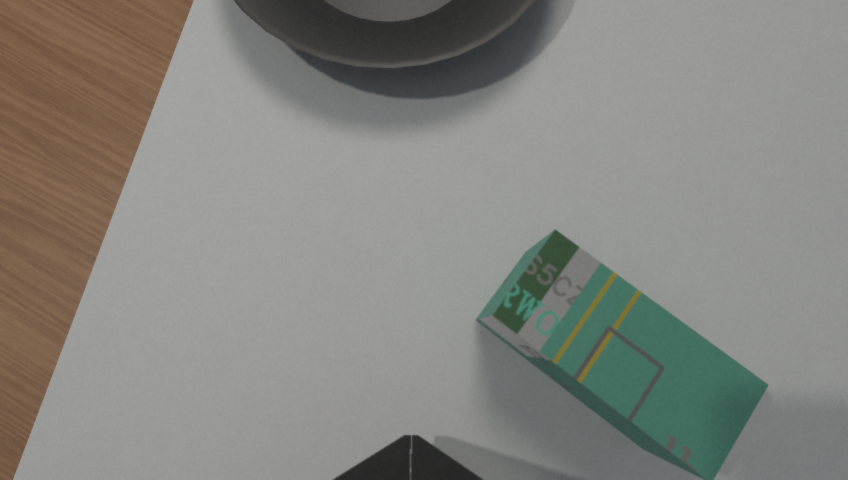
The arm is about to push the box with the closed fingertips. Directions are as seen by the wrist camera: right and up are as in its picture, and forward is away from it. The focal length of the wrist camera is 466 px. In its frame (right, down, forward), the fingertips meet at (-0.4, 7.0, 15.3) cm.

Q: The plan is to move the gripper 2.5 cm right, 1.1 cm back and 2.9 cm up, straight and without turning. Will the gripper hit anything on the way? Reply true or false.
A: false
